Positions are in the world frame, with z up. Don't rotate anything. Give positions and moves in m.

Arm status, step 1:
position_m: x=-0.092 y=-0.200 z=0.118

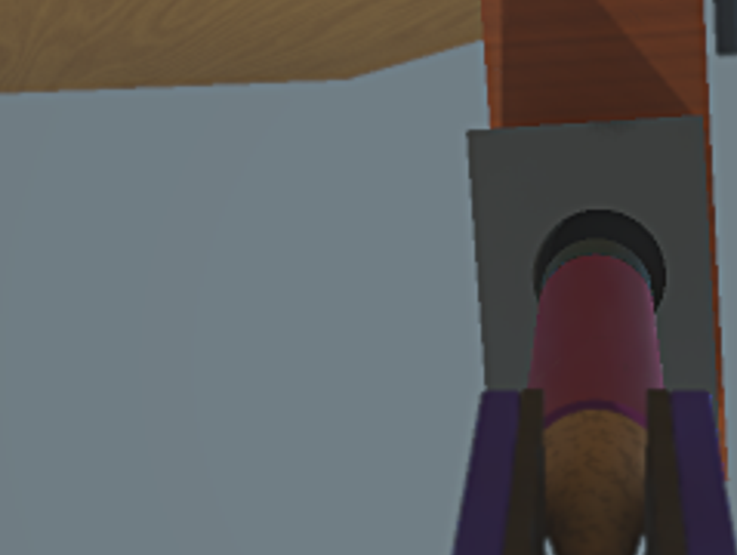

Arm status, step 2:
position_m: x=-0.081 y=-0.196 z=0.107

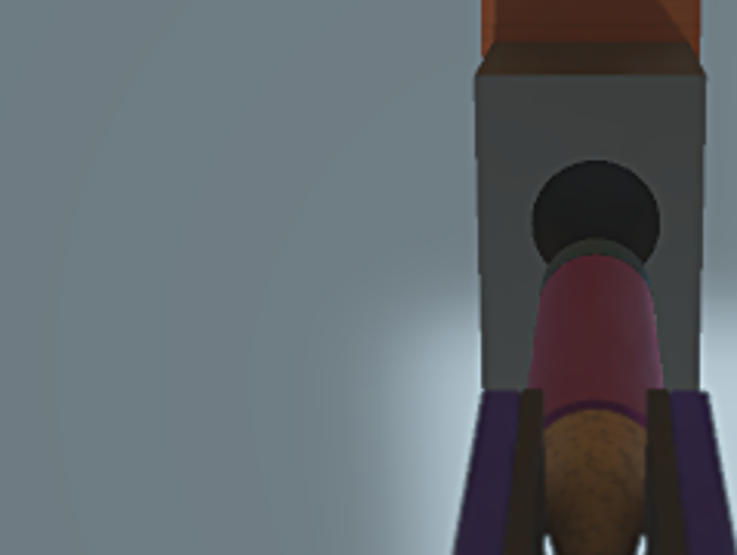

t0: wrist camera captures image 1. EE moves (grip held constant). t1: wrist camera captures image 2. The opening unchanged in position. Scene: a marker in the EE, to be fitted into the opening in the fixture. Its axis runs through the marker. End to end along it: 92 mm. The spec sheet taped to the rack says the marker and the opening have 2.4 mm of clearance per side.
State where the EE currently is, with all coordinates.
x=-0.081 y=-0.196 z=0.107
